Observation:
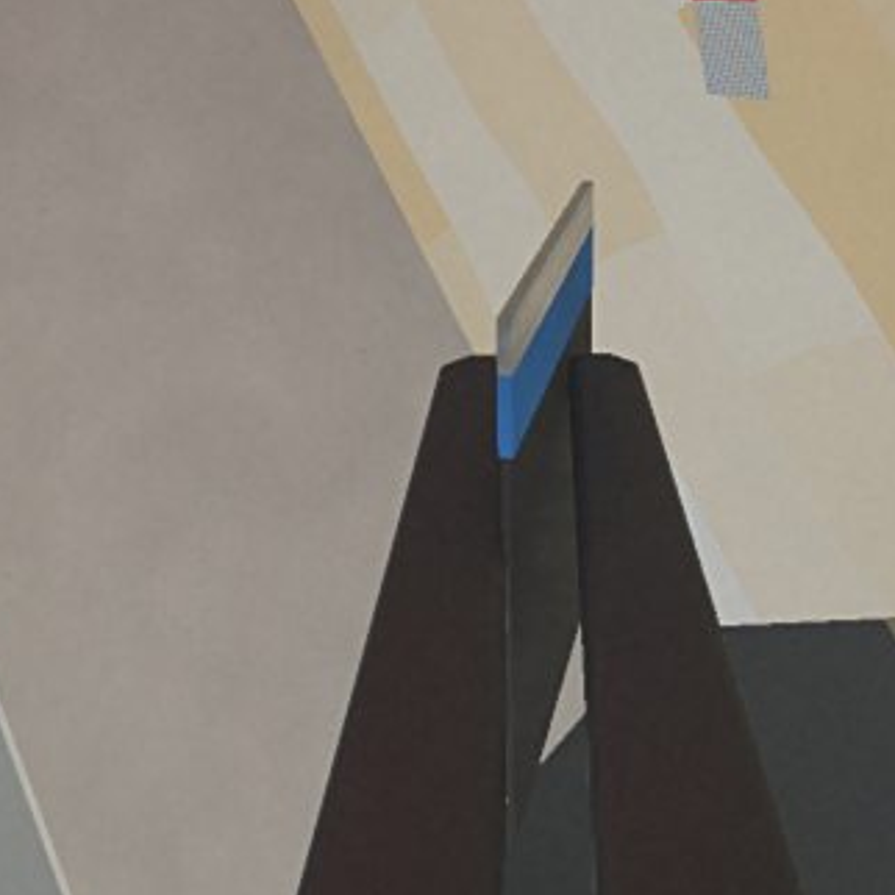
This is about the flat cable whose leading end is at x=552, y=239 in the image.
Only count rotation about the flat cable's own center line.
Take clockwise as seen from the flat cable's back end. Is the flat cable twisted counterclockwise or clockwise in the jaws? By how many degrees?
counterclockwise, 16 deg

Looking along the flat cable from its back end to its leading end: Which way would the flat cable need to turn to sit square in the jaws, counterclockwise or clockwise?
clockwise

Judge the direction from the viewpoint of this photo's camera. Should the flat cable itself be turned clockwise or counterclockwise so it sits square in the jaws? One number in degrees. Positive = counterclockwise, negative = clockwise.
16

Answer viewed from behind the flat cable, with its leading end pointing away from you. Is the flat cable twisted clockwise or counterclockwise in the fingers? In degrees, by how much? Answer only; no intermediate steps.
counterclockwise, 16 deg
